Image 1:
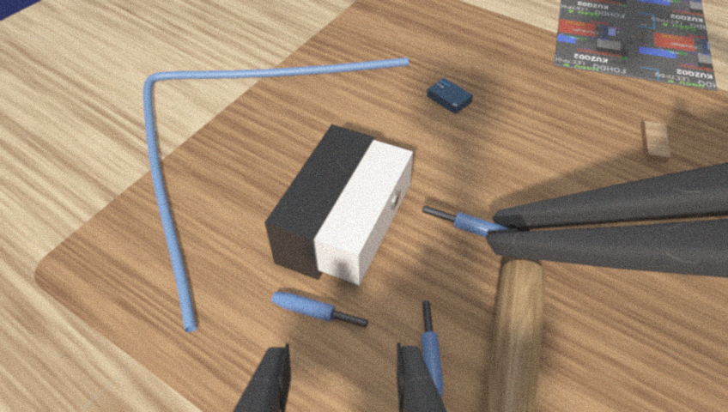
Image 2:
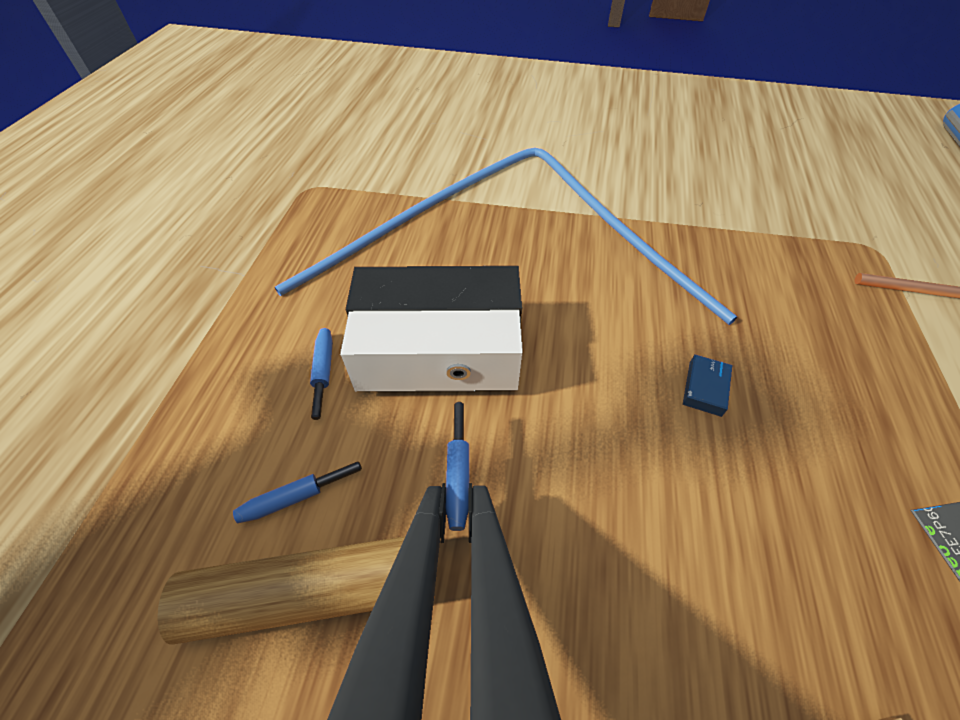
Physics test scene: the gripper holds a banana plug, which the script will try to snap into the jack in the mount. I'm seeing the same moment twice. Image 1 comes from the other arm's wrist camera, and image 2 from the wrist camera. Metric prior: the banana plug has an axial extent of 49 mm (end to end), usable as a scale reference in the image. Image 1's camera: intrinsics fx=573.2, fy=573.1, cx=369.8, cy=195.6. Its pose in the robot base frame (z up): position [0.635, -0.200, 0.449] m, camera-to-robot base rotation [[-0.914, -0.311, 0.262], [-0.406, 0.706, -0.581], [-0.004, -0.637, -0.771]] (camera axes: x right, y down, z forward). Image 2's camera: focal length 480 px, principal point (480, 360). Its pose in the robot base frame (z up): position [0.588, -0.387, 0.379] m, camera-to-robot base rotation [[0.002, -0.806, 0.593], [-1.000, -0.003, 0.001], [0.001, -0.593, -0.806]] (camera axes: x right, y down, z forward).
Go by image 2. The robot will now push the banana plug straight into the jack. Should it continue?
Not yet. Move the banana plug 0.5 mm left. Then push it straight in.
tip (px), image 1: (423, 208)
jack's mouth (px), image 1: (396, 201)
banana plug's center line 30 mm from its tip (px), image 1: (479, 227)
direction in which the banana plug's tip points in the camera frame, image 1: [-0.92, -0.30, 0.25]
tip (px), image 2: (459, 403)
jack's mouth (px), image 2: (458, 373)
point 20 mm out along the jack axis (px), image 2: (457, 415)
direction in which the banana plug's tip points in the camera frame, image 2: [-0.01, -0.81, 0.59]
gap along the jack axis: 14.4 mm
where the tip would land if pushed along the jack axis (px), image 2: (459, 373)
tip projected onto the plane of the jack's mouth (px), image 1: (397, 200)
